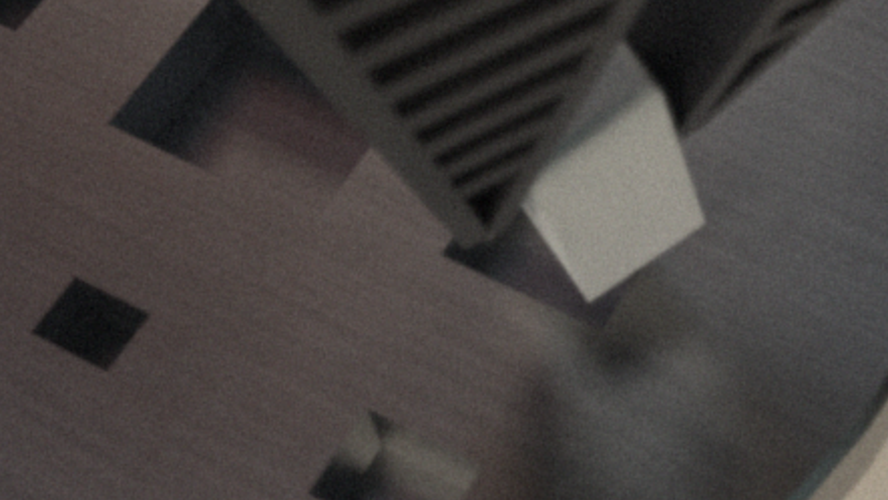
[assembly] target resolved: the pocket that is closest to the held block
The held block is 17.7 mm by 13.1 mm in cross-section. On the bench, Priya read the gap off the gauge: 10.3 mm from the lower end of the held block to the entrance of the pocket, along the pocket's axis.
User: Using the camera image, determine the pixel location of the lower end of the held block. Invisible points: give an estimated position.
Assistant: [598, 196]

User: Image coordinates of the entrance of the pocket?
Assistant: [556, 237]

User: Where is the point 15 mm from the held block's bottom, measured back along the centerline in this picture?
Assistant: [571, 134]

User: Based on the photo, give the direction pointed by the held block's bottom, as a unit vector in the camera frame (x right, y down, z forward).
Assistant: [0.09, 0.43, 0.90]

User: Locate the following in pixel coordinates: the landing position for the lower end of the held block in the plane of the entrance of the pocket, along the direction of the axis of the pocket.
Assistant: [606, 248]

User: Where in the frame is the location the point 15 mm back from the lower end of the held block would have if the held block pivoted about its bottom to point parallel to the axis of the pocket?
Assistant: [584, 110]

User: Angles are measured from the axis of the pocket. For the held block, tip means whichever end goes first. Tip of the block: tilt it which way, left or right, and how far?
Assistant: 6° to the left

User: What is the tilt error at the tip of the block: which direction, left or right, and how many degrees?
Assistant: Right, 6°

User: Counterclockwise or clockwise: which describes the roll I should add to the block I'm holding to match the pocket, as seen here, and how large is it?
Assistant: Counterclockwise, 28°.

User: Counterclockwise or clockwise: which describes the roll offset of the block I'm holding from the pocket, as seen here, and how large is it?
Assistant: Clockwise, 28°.

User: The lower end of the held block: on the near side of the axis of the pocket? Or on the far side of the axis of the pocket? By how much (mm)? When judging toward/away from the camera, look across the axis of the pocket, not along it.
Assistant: Near side, 2.3 mm

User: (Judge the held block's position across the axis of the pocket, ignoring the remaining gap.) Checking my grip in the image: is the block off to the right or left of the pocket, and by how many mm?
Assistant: Right, 4.7 mm

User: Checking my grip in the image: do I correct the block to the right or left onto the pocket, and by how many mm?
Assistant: Left, 4.7 mm

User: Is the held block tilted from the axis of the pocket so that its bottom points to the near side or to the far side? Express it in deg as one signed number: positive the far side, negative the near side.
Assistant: +8

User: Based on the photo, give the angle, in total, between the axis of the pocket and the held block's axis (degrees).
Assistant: 10 degrees
